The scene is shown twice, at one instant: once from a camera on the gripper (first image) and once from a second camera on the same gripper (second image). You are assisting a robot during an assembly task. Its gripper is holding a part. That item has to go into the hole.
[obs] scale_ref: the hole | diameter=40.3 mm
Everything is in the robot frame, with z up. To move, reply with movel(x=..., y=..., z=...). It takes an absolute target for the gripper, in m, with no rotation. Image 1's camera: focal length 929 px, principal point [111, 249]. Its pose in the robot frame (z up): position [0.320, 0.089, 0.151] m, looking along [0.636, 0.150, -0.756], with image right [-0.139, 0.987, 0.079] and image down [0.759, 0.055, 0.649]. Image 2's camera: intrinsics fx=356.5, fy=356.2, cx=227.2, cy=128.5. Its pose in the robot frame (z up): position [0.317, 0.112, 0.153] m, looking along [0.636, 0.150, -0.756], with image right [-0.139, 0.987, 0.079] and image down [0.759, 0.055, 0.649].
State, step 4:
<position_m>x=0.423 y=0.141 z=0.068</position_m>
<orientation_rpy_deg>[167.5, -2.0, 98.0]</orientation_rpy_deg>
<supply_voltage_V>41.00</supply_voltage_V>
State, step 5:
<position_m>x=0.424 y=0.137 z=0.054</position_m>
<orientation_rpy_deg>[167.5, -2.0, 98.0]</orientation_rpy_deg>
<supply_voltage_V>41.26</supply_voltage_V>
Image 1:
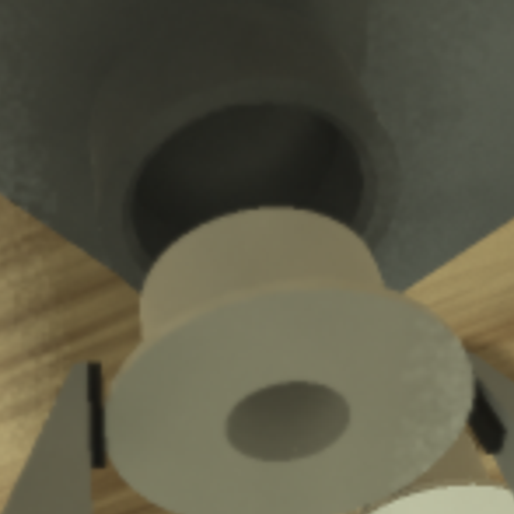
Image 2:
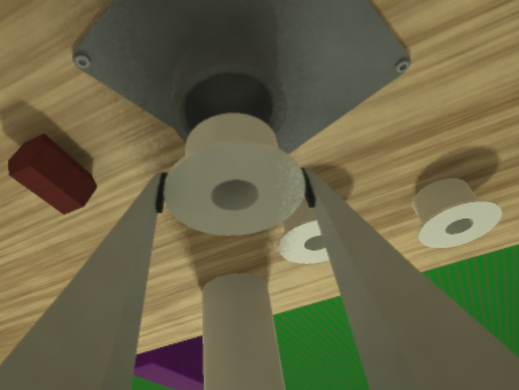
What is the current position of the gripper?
x=0.424 y=0.137 z=0.054

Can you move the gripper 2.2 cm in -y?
movel(x=0.424, y=0.115, z=0.054)
